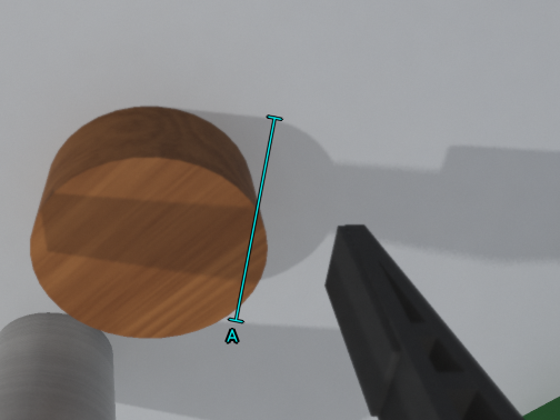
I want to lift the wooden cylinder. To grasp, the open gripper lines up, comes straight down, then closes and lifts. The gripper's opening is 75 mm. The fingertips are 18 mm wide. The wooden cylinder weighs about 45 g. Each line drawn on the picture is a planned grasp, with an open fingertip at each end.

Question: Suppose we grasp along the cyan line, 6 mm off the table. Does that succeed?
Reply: No
